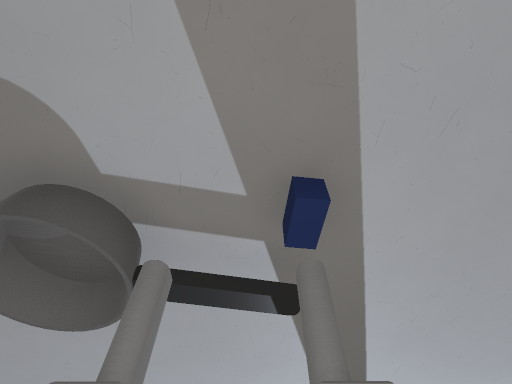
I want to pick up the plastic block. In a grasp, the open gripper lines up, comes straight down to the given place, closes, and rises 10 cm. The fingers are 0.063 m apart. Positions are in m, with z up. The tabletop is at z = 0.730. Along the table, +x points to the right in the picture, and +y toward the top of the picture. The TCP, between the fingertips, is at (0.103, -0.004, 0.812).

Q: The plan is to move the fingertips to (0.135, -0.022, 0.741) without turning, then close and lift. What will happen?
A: It's held firmly, and lifts cleanly.

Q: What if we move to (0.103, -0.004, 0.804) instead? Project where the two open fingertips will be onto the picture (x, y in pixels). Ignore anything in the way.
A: (175, 259) and (294, 258)

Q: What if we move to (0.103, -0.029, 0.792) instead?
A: (185, 273) and (289, 272)
